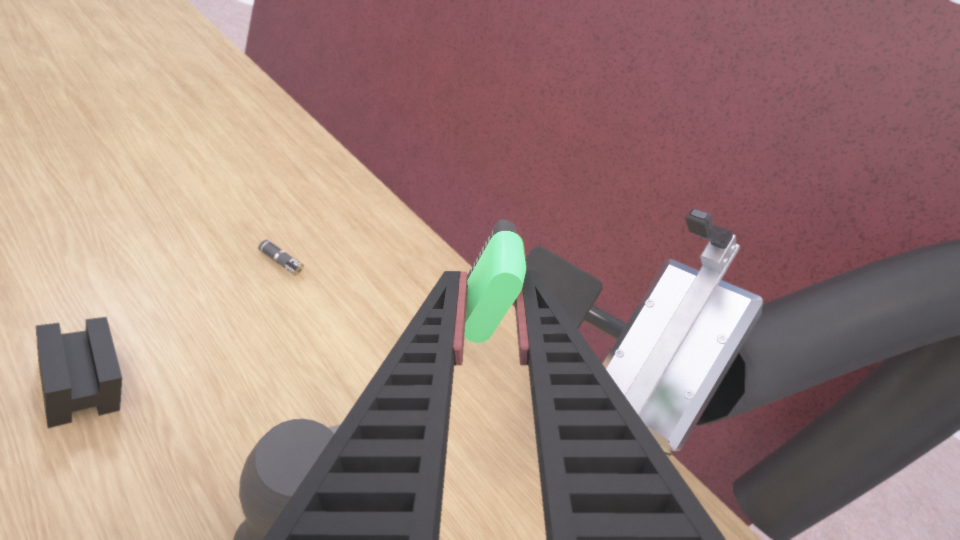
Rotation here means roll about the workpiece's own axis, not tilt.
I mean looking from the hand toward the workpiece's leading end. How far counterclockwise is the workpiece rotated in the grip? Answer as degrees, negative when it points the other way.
-27

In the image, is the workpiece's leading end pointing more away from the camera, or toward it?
away
